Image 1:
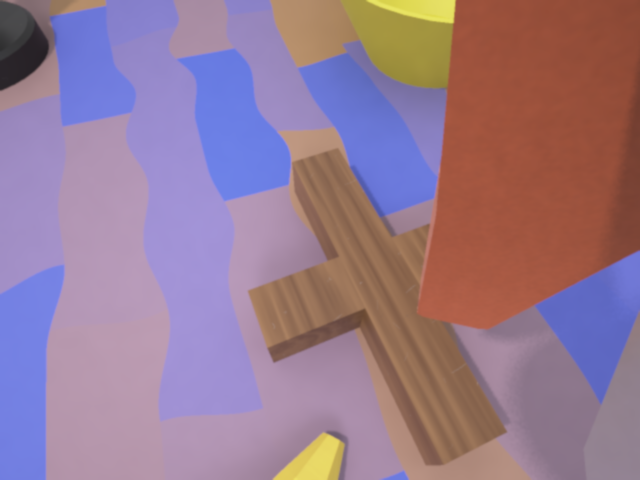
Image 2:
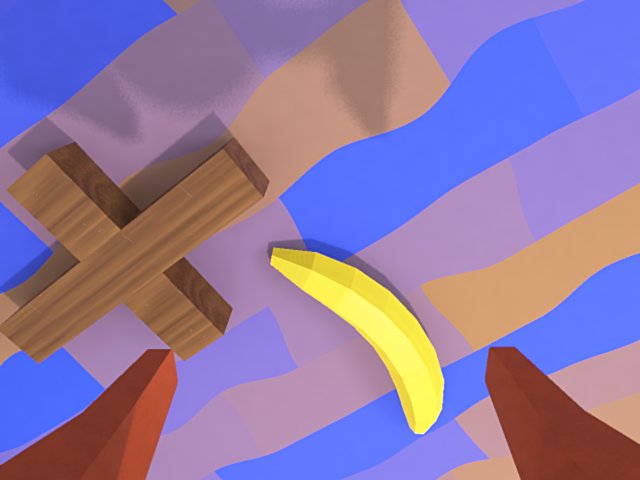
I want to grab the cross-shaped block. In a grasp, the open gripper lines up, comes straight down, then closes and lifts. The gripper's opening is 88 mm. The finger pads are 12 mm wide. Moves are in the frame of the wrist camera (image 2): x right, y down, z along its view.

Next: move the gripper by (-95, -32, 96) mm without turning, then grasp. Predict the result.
It's held firmly, and lifts cleanly.

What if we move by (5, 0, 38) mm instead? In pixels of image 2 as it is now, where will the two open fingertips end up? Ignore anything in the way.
(220, 337) and (463, 335)

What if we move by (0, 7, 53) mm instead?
(215, 348) and (439, 346)
